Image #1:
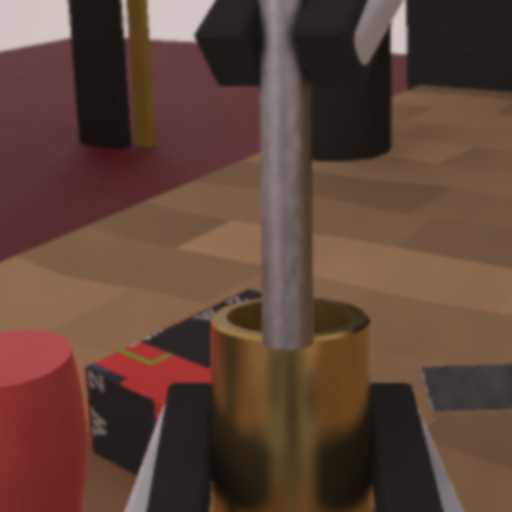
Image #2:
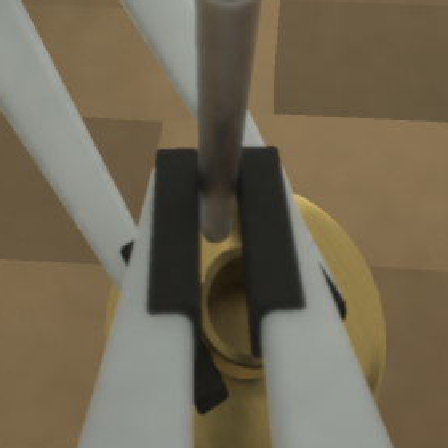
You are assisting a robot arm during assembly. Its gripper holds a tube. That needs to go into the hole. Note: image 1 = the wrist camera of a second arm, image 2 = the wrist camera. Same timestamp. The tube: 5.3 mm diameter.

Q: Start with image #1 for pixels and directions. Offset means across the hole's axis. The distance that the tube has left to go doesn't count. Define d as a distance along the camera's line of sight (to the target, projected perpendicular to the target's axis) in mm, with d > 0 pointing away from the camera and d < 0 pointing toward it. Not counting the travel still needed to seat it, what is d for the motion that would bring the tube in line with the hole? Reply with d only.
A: 13.2
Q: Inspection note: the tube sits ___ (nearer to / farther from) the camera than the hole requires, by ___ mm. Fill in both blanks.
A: Nearer to, 13.2 mm
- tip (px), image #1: (287, 342)
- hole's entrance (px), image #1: (290, 315)
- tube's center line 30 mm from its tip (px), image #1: (285, 54)
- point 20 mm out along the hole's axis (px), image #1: (289, 146)
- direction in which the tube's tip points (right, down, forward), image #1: [0.01, 1.00, 0.02]
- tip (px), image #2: (215, 226)
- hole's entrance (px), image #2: (253, 303)
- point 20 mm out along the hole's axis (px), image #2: (259, 285)
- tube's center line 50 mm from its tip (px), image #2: (220, 142)
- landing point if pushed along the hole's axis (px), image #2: (215, 227)
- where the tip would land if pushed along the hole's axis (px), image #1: (288, 349)
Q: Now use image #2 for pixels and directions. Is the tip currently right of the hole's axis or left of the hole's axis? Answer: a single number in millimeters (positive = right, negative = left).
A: -6.1
